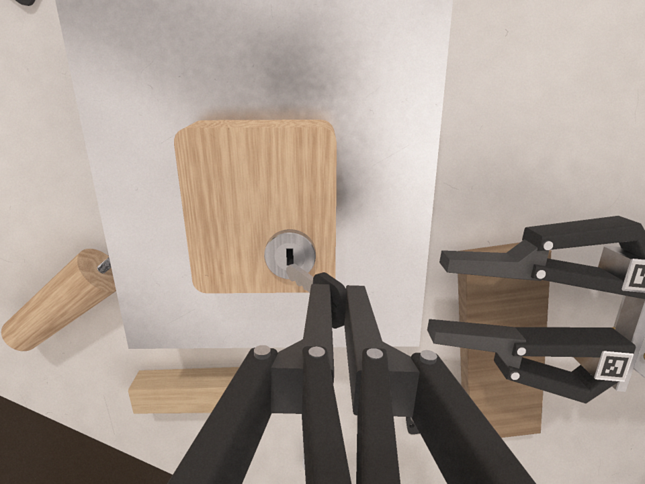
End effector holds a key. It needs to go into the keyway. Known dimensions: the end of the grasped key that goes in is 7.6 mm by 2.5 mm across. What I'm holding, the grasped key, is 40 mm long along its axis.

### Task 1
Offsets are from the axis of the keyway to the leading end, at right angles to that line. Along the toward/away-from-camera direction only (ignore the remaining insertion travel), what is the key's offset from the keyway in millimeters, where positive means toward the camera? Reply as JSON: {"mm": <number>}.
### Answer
{"mm": -5}
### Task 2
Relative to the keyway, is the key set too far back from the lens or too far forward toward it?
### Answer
Too far back from the lens, 5 mm.
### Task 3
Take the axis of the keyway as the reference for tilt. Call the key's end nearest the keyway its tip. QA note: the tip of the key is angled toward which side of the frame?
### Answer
Left
